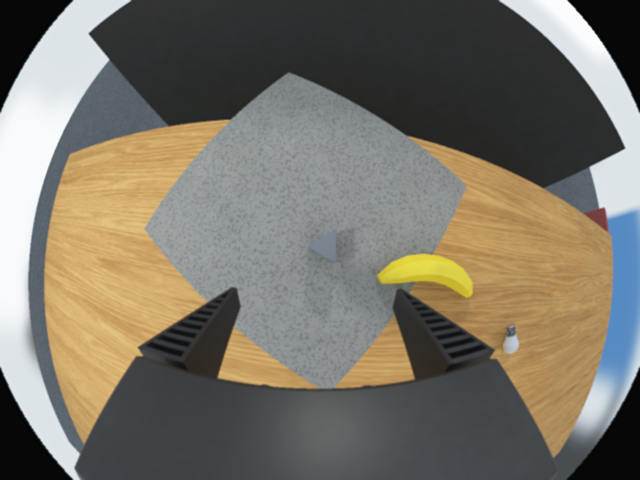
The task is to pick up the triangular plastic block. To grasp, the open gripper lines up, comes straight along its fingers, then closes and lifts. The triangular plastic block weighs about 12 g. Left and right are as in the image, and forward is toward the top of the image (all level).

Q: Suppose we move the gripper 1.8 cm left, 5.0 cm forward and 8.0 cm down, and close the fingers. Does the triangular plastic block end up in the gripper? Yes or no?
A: Yes

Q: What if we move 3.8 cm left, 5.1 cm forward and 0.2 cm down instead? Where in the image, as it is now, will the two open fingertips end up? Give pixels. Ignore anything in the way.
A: (197, 226) and (339, 226)

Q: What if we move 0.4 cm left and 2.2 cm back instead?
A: (234, 327) and (388, 329)

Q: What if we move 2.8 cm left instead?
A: (204, 294) and (354, 300)

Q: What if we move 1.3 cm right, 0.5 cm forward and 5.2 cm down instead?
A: (272, 286) and (388, 285)
